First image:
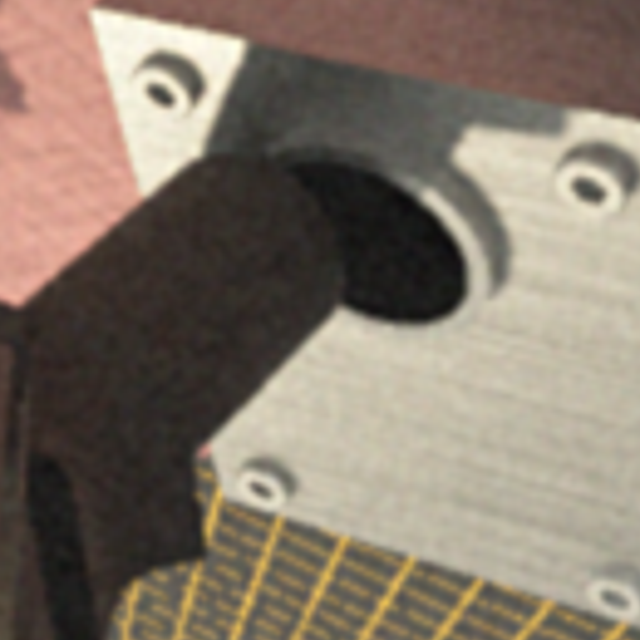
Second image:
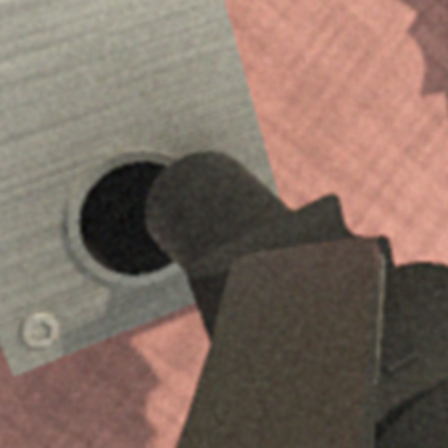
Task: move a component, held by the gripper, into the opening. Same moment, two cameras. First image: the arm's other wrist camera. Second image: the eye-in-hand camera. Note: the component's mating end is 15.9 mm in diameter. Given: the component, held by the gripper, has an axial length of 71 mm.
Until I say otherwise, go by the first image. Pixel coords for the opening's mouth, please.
(364, 246)
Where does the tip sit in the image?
(256, 243)
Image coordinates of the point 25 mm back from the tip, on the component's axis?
(52, 432)
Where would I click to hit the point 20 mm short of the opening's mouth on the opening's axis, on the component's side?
(241, 450)
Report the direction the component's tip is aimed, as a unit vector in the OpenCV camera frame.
[0.58, -0.53, 0.62]
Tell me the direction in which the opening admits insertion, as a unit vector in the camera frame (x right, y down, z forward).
[0.47, -0.72, 0.52]
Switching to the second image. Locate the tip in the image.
(197, 200)
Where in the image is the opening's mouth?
(140, 219)
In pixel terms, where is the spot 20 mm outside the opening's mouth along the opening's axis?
(180, 266)
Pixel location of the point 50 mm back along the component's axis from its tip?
(392, 395)
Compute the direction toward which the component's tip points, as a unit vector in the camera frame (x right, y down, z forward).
[-0.58, -0.45, 0.68]
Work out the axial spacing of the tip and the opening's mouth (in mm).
1.9 mm
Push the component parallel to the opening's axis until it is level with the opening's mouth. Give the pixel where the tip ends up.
(193, 196)
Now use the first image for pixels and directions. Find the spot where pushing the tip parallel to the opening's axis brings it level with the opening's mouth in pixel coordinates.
(267, 225)
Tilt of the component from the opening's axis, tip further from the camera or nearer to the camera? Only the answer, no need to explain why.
further
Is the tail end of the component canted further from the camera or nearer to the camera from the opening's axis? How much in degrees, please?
nearer, 8°
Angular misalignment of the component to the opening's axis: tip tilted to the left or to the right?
right
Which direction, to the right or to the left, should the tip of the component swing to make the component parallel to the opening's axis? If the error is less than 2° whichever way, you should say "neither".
left
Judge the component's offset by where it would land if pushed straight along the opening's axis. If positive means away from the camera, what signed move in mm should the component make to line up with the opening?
-4.1 mm
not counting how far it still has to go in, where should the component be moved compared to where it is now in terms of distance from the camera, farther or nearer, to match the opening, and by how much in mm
nearer, 4.1 mm
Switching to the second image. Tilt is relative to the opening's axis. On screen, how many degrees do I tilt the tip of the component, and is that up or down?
11°, down
